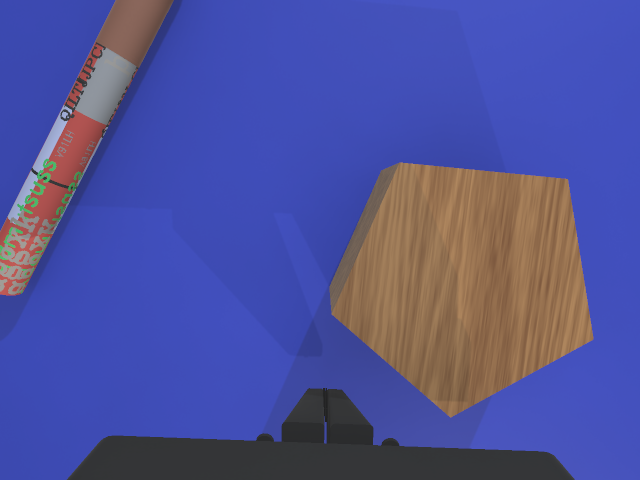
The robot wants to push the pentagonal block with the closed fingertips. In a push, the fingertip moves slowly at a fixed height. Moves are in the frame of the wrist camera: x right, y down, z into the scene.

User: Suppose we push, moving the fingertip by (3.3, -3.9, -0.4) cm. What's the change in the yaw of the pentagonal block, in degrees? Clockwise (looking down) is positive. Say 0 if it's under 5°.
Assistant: 0
